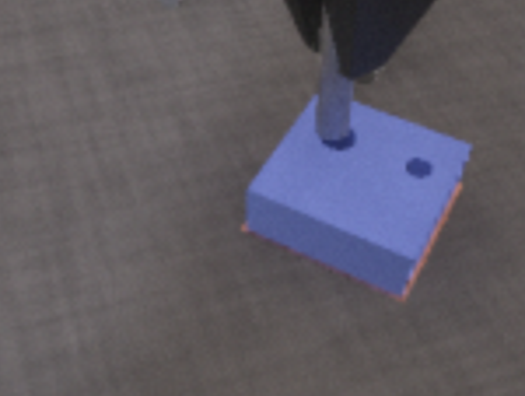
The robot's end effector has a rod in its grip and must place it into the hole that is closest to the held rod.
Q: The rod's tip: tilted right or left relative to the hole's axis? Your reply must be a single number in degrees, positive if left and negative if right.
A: -2
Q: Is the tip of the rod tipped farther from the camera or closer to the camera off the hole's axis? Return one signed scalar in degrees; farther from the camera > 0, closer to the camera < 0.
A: -2
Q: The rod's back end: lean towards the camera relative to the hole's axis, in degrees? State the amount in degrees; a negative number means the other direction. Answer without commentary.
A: -2
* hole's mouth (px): (338, 136)
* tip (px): (331, 128)
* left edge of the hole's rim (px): (320, 134)
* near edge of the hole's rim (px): (336, 150)
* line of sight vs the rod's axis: 48°
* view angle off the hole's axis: 45°
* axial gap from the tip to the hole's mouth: 4.3 mm
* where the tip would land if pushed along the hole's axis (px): (329, 139)
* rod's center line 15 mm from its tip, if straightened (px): (337, 87)
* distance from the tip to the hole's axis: 2.8 mm
